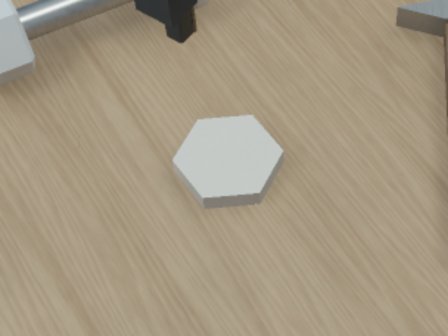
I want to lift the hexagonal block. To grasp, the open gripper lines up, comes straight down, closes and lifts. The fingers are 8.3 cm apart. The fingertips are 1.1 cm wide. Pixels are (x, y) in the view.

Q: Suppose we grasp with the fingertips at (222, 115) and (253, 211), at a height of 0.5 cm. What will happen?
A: It's held firmly, and lifts cleanly.
